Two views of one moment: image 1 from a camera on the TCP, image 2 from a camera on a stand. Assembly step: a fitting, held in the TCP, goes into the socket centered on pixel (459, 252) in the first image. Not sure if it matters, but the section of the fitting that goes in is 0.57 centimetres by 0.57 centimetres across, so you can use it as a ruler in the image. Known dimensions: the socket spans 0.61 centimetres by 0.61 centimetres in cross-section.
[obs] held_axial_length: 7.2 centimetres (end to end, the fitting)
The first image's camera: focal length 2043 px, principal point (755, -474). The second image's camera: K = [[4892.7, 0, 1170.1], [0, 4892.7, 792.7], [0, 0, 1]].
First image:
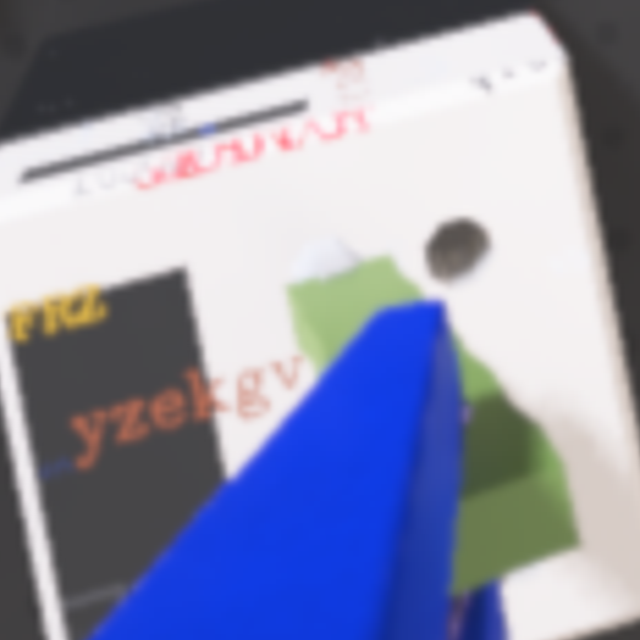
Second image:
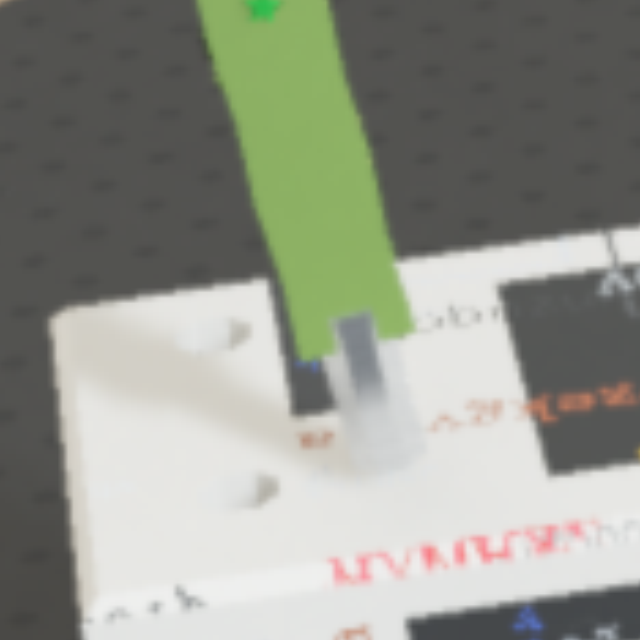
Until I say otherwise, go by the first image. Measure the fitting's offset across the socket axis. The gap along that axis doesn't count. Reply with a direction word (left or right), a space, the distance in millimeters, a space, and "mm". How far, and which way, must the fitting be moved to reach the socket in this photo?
right 11.5 mm

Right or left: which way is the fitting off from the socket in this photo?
It's off to the left.

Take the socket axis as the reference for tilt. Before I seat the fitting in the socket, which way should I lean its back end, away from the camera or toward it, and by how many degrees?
Away from the camera, by 4 degrees.

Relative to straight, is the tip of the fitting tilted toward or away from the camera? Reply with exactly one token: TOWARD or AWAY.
AWAY

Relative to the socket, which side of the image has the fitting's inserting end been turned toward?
Left
